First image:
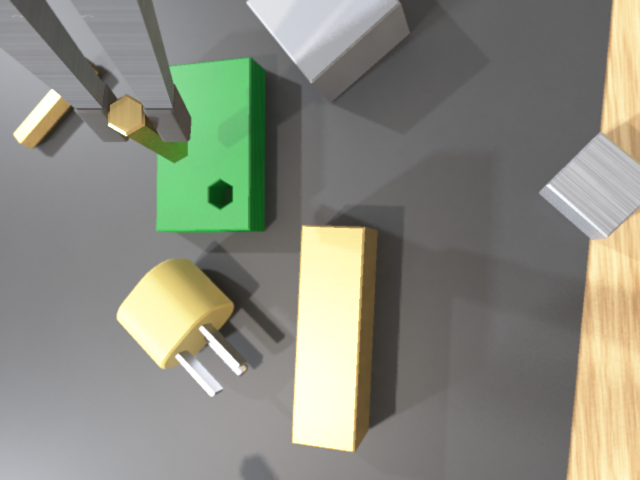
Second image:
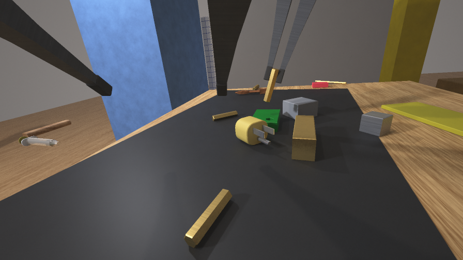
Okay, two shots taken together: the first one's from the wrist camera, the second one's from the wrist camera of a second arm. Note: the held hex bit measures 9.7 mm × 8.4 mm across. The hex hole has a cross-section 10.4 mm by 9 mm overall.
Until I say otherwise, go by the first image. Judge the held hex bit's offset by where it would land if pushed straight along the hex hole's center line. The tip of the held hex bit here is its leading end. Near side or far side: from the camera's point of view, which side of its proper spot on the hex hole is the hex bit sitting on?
Far side
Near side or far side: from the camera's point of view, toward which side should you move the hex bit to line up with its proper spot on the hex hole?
Near side
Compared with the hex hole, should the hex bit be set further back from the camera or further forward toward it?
Further forward
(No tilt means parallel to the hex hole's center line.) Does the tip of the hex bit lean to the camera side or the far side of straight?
It leans to the far side, by 16°.
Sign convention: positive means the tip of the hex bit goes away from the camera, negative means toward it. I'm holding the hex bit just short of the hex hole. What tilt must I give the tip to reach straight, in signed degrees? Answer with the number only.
-16
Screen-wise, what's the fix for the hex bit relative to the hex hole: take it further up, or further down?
Take it further down on the screen.
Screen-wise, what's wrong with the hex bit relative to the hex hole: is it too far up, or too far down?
It's too far up on the screen.
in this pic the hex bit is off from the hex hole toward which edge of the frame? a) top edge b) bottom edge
a
